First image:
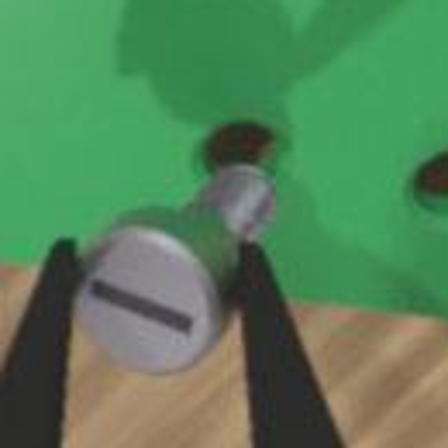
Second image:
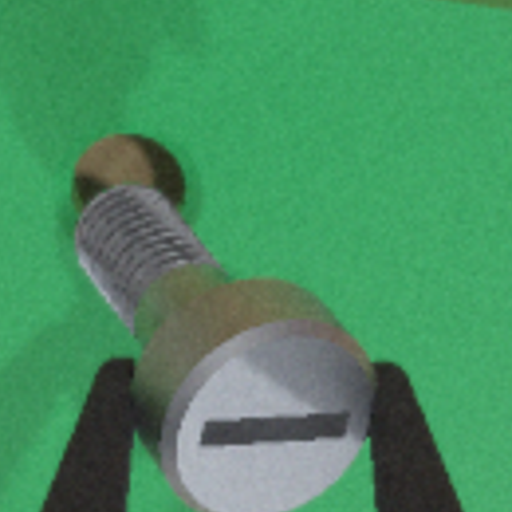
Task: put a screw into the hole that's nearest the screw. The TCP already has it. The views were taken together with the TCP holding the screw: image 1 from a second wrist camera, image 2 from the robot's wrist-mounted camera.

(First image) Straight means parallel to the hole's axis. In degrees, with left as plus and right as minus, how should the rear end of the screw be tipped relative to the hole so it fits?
-21.8°

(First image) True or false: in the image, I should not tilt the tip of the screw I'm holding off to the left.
False

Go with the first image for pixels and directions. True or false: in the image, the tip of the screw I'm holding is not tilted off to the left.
True

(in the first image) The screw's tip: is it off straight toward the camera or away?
Away, by 14.1°.

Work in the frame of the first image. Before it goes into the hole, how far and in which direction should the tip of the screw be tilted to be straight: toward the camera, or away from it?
14.1° toward the camera
